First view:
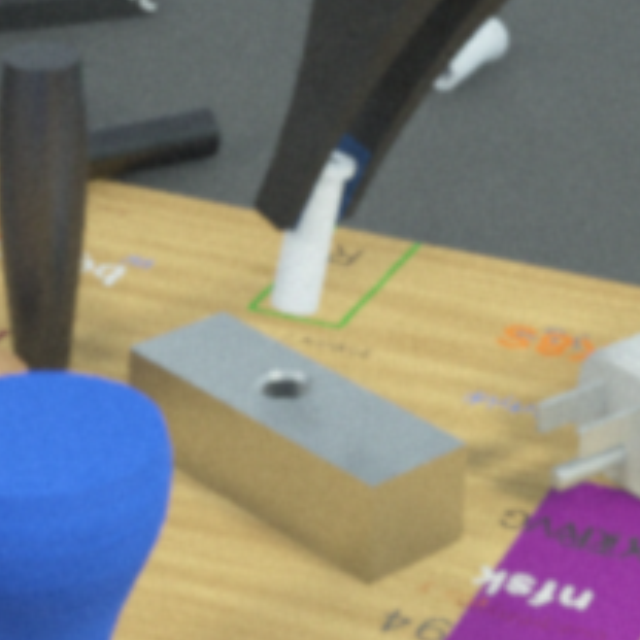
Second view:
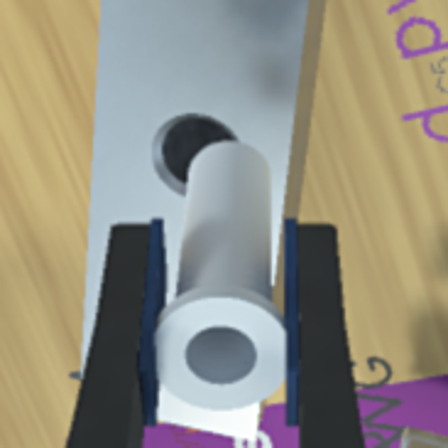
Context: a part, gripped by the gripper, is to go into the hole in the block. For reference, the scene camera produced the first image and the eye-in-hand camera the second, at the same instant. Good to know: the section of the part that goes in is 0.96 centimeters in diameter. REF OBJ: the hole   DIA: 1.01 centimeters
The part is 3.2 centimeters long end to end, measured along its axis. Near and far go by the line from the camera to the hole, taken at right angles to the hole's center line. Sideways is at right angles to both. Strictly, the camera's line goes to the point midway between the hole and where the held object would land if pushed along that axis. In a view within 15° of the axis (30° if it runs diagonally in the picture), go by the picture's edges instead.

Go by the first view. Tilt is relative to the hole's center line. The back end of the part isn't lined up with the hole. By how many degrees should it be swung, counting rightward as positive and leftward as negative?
-9°

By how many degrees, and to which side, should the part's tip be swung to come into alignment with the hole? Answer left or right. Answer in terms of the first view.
9 degrees, right

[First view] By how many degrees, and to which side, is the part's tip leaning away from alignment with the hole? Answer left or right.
9 degrees, left

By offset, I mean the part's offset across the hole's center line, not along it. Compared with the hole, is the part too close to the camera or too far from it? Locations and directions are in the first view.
Too far

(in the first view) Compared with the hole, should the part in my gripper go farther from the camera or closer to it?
It should go closer to the camera.

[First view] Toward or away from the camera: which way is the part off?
Away from the camera

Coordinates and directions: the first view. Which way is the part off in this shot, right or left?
It's off to the right.

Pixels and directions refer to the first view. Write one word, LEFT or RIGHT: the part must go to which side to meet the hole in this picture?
LEFT

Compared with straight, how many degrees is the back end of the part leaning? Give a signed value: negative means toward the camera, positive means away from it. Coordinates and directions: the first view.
+6°

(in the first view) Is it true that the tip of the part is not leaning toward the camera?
No
